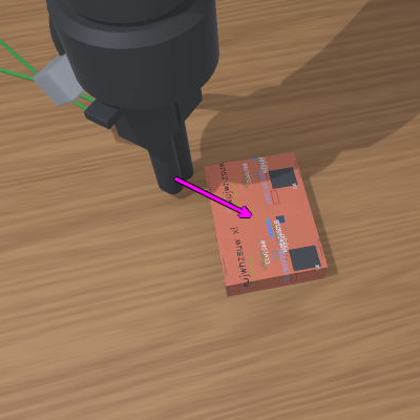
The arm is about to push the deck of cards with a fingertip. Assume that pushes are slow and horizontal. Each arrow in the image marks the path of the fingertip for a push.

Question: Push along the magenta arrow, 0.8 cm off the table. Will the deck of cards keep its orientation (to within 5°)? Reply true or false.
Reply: false
